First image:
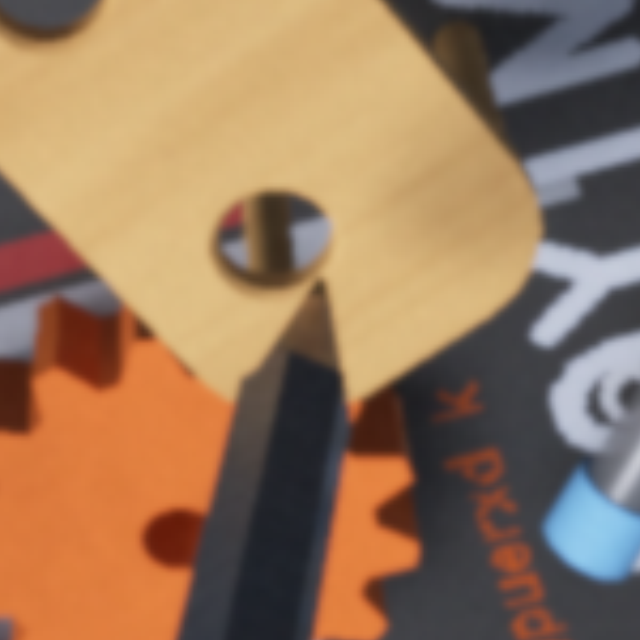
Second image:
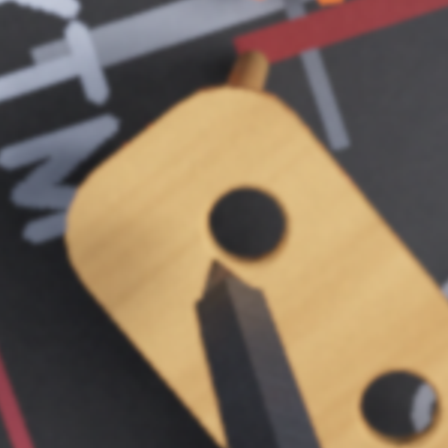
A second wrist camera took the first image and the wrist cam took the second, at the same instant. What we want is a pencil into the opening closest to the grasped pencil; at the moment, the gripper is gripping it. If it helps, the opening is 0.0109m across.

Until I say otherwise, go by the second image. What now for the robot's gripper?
Tilt the pencil's back end 10° left and 3° up in the image, pivoting on its leading end. Move the pencil 3 mm right and 2 mm up in the image. Then push it straight in.
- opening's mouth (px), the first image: x=276, y=244
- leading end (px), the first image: x=321, y=281
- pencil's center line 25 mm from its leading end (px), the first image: x=290, y=428
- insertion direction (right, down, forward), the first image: [0.00, -0.51, 0.86]
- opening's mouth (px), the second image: x=245, y=226
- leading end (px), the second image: x=214, y=261
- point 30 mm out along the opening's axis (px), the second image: x=231, y=286
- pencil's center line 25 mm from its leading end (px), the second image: x=235, y=327
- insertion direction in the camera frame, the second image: [0.00, -0.11, 0.99]
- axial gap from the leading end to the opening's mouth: 10 mm
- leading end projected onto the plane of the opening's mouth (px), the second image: x=220, y=242
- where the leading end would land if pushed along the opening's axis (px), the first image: x=314, y=224
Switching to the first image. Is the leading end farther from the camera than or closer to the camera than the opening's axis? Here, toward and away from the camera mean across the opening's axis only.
closer
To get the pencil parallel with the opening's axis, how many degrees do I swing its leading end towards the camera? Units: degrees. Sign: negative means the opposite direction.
5
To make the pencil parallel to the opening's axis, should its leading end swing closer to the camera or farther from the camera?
closer
